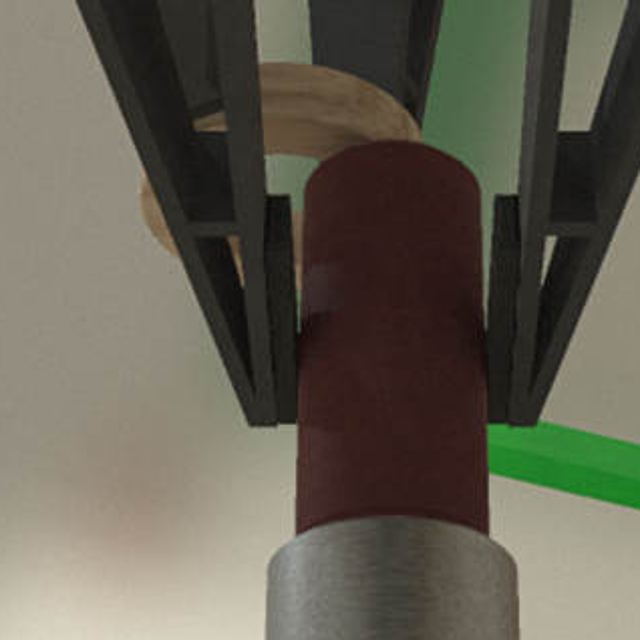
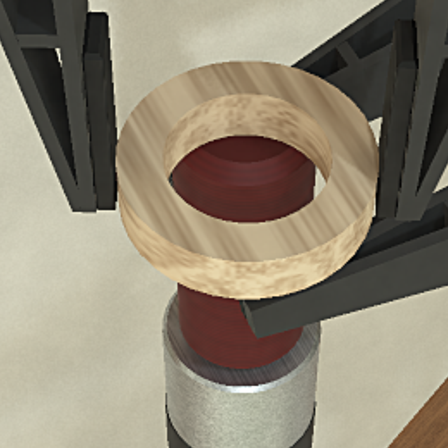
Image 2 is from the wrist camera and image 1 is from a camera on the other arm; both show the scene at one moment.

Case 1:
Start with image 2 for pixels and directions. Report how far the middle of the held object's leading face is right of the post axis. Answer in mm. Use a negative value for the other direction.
0.3
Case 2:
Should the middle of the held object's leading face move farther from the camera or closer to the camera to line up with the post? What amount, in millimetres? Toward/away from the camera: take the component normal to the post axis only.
12.0 mm farther
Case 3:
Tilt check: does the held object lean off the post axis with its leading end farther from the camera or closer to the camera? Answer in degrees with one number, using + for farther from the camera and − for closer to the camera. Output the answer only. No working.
0
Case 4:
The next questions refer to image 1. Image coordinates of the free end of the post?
(392, 183)
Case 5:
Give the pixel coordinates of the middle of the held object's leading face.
(283, 212)
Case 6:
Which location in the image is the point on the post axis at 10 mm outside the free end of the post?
(392, 101)
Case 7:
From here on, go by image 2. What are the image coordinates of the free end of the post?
(244, 117)
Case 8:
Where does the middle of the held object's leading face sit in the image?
(246, 196)
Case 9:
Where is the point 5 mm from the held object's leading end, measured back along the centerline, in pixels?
(247, 167)
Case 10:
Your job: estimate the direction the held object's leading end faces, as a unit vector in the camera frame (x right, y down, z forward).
[-0.01, 0.55, 0.83]
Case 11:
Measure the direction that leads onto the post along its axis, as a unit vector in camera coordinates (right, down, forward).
[0.00, 0.55, 0.83]
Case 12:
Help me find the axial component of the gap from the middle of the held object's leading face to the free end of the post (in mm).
0.2
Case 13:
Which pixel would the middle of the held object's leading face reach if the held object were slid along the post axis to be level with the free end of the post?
(246, 198)
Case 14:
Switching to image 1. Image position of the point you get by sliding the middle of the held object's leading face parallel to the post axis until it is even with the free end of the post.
(283, 214)
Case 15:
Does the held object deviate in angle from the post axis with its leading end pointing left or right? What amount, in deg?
0°
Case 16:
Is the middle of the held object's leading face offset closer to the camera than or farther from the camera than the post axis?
farther
